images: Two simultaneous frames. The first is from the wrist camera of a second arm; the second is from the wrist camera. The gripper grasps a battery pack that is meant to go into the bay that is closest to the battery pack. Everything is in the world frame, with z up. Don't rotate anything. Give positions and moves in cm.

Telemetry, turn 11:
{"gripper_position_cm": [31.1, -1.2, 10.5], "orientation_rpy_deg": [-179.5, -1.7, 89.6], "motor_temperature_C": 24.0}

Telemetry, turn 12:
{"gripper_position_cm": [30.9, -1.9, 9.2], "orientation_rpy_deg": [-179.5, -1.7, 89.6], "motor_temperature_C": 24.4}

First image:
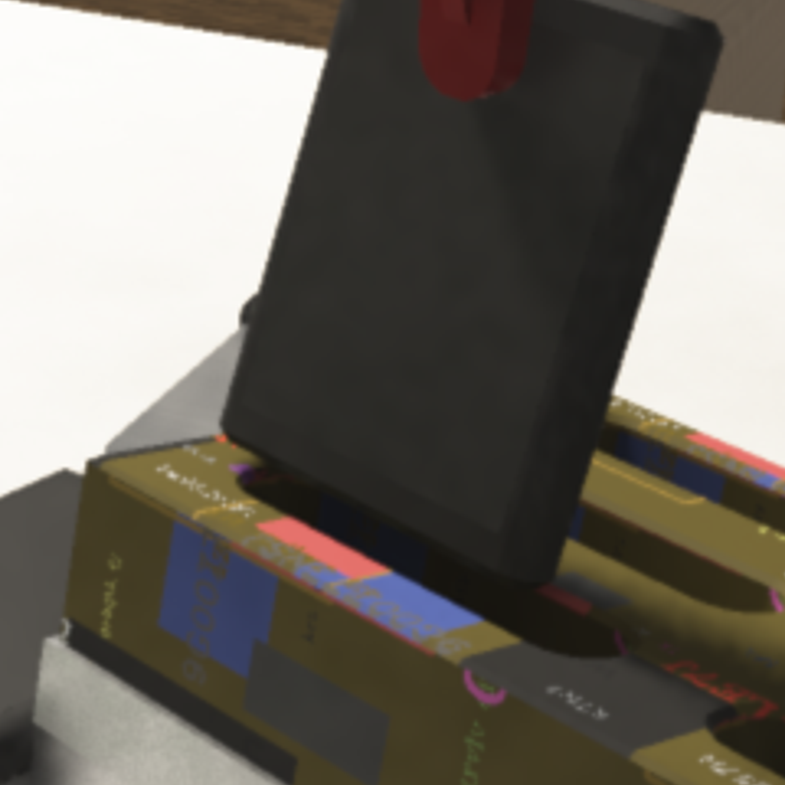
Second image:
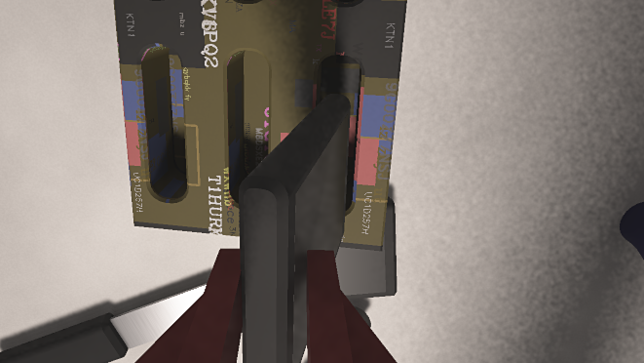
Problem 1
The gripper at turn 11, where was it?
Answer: [31.1, -1.2, 10.5]
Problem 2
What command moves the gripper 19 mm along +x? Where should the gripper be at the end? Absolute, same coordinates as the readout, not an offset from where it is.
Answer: [32.8, -1.9, 9.2]
